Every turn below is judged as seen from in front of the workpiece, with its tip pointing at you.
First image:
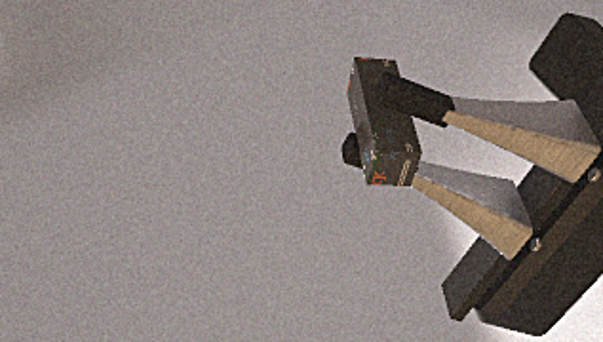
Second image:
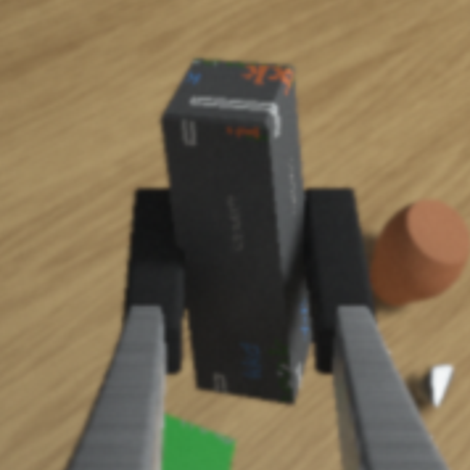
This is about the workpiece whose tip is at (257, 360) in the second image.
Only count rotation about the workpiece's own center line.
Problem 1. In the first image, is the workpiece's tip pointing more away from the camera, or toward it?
Toward

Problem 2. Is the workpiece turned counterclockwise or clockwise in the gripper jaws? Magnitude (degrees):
Counterclockwise, 16.6 degrees

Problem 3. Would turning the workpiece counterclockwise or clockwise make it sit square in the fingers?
Clockwise
